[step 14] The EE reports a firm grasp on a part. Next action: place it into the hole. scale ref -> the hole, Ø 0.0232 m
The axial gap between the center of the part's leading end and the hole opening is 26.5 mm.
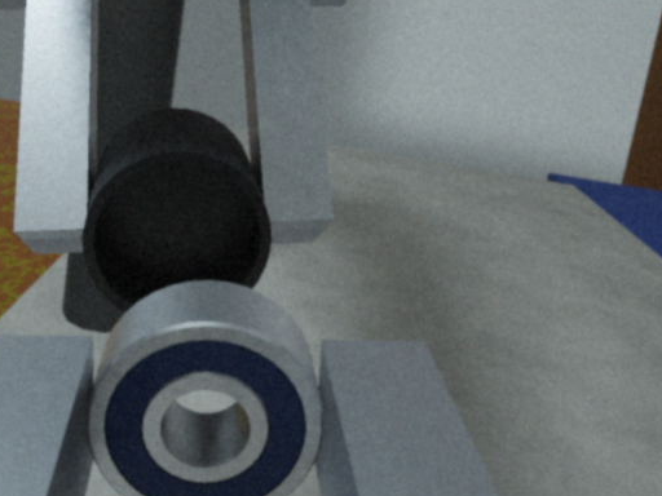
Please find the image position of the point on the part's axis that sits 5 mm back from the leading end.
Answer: [205, 409]
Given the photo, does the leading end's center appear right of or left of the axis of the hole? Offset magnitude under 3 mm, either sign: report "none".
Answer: none
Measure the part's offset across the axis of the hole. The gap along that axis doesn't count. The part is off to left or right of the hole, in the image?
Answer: Right
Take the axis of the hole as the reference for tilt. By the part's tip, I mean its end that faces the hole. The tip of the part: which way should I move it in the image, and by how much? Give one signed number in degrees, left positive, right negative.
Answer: 5°
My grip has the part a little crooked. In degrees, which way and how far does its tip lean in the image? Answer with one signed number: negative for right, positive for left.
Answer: -5°
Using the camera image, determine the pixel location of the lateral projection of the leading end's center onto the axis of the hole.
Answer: [185, 352]
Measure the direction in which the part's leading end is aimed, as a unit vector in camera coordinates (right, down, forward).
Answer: [-0.02, -0.24, 0.97]
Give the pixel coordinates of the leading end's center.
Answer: [206, 377]
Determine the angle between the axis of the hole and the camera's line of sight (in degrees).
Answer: 25 deg
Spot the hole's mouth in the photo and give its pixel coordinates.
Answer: [178, 241]
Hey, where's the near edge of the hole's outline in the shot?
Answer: [171, 162]
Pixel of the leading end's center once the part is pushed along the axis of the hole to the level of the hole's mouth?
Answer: [194, 261]
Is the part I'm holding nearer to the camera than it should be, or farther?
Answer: It's farther than it should be.
